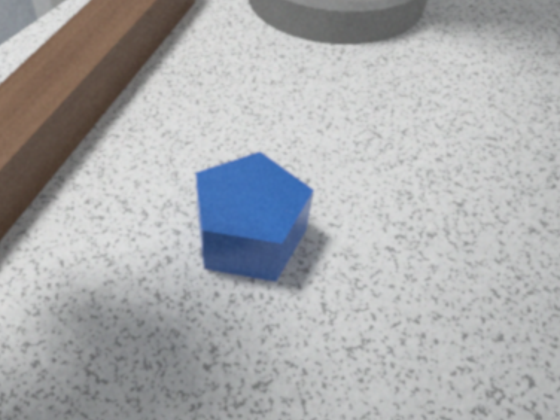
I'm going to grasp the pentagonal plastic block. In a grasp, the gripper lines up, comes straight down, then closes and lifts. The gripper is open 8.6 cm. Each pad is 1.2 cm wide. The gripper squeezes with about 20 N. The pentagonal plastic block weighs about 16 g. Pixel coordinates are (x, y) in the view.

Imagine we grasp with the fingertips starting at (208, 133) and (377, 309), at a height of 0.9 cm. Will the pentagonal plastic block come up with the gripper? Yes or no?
Yes
